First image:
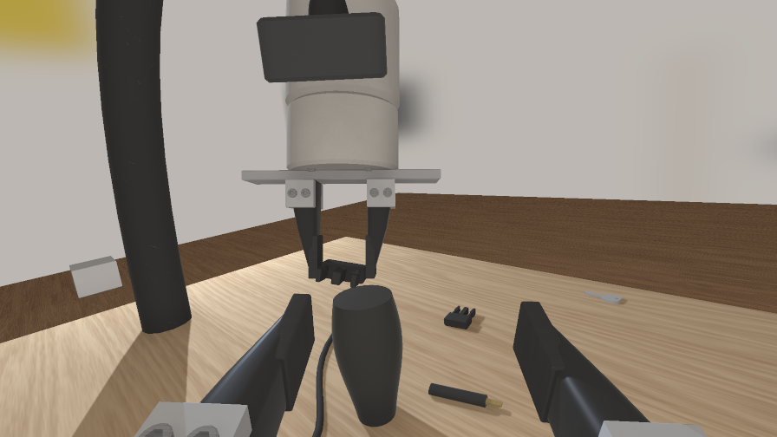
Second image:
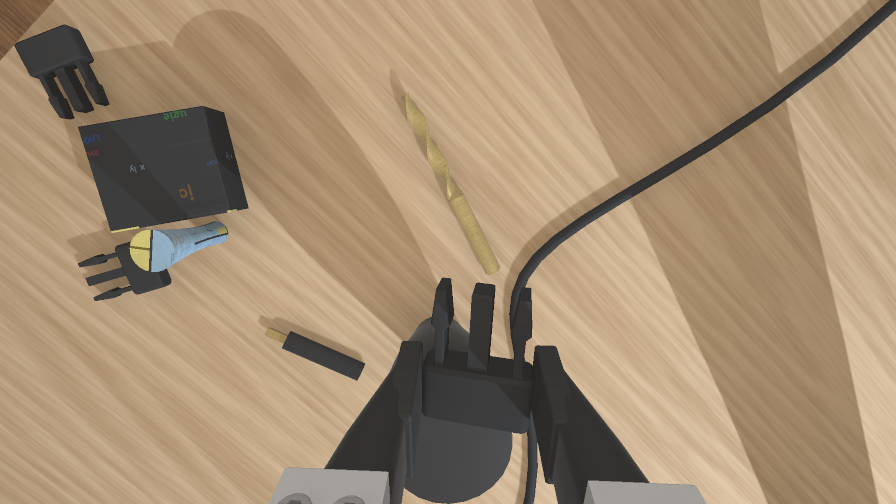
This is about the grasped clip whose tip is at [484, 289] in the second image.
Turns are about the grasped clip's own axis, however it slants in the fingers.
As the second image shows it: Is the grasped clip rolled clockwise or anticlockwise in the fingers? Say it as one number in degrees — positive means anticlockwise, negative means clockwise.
-9
